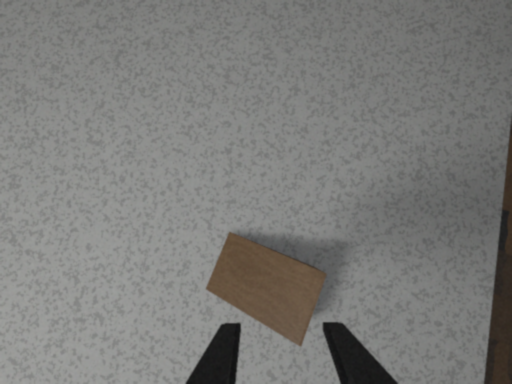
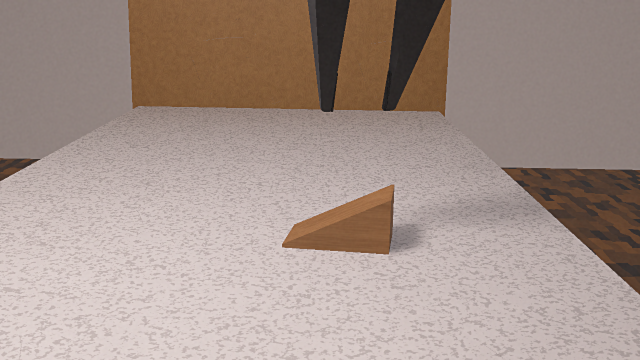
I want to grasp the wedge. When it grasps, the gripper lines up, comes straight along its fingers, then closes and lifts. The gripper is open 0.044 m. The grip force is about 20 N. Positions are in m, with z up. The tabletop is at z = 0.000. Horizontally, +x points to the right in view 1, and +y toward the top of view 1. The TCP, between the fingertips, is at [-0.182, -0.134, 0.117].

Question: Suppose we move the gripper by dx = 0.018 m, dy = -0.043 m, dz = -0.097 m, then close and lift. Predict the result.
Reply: The fingers miss it, and close on air.

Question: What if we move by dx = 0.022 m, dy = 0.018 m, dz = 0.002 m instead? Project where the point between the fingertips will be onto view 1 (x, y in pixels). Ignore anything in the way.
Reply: [321, 291]
